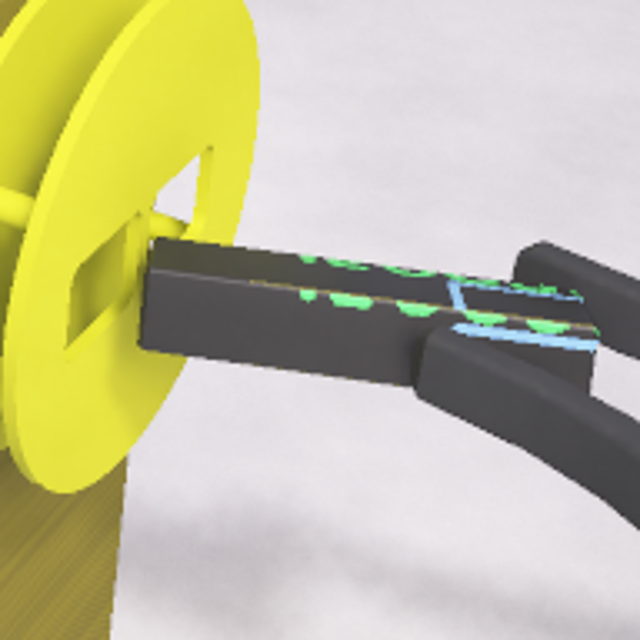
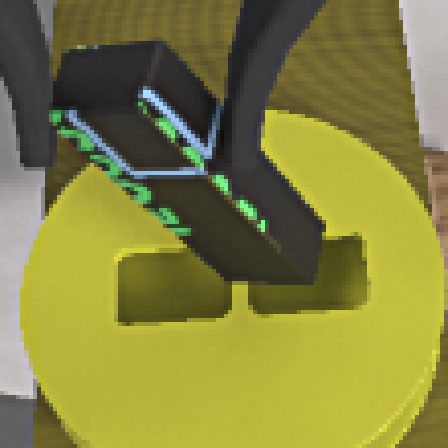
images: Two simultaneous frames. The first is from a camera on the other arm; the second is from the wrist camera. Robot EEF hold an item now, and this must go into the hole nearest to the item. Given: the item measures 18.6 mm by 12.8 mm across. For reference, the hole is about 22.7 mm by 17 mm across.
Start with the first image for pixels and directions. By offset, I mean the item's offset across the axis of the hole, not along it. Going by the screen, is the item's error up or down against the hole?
The error is up on the screen.
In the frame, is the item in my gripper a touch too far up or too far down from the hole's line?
up
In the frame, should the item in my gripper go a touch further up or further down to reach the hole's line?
down
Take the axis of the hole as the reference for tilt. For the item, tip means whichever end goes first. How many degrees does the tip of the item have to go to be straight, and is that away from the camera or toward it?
17°, away from the camera
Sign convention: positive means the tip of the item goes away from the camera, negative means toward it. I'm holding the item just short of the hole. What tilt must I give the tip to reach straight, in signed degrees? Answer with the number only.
17
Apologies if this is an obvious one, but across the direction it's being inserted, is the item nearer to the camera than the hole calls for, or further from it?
further
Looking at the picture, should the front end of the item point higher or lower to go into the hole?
higher
